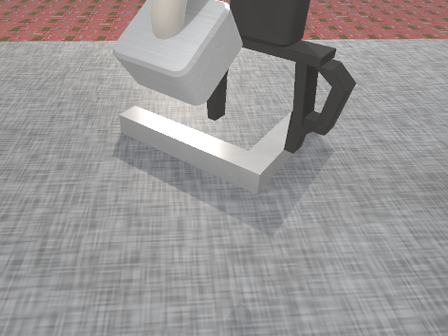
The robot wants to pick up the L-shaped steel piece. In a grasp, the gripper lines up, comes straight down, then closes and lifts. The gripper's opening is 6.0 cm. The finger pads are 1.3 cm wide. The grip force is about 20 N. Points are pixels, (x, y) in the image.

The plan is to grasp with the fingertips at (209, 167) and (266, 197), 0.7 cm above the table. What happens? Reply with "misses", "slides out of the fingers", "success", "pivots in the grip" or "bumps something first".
bumps something first
